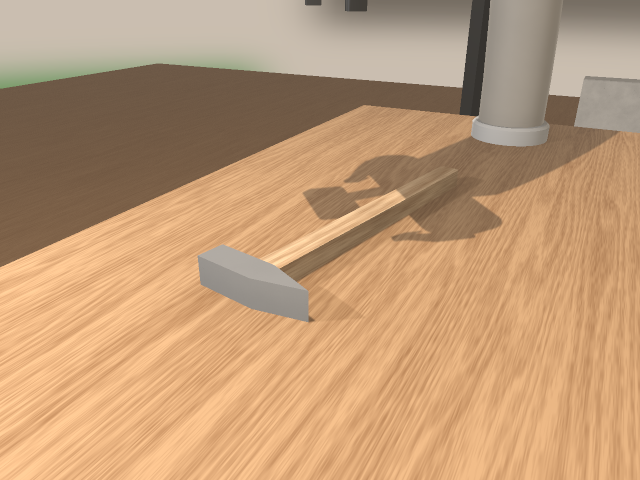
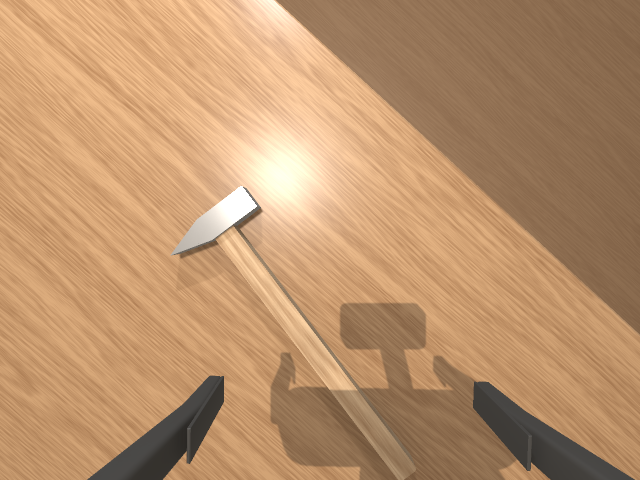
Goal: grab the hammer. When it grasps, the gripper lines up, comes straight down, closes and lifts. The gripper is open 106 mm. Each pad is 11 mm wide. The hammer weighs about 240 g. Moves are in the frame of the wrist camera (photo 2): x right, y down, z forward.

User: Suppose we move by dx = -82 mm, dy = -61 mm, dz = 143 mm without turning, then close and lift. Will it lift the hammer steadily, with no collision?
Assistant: Yes
